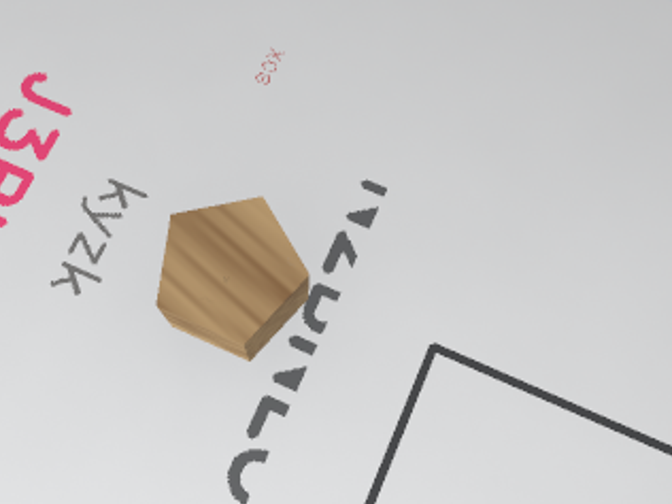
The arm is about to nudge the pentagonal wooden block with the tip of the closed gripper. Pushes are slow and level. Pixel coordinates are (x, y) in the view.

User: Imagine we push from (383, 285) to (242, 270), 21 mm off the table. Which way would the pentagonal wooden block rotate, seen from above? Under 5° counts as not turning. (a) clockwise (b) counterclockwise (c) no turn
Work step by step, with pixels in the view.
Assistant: In the view, it goes mostly left.
The center of mass is at (232, 279). Projected to the push's height, it's at (229, 270).
The push's line passes through the center of mass.
Pushing left, through the center of mass, slides it with almost no turn.
Answer: c
